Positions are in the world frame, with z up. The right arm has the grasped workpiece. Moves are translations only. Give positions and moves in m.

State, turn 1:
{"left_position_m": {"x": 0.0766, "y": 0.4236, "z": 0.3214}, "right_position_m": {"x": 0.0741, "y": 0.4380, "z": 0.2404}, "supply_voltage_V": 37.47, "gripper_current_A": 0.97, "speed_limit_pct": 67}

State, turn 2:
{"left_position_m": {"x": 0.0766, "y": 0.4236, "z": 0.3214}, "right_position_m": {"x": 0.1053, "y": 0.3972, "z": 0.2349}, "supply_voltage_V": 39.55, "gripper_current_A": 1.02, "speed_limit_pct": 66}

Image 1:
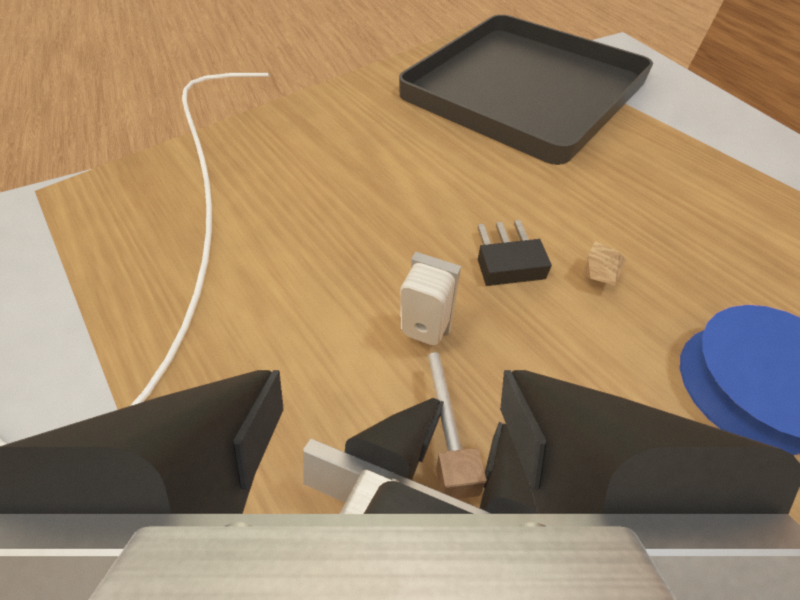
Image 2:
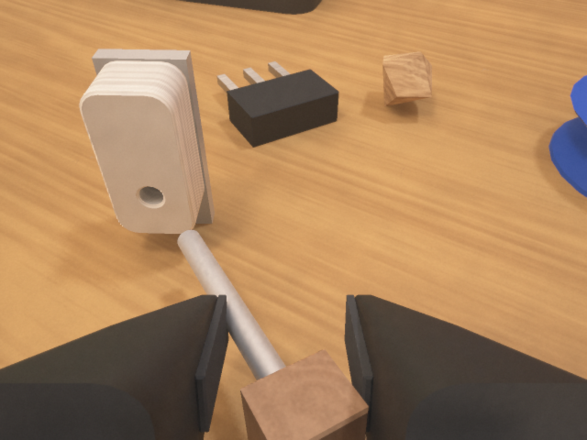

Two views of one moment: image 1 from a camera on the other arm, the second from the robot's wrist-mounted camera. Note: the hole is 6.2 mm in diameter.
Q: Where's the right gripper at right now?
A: {"x": 0.1053, "y": 0.3972, "z": 0.2349}

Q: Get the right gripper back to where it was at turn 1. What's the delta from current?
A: {"x": -0.0312, "y": 0.0408, "z": 0.0055}
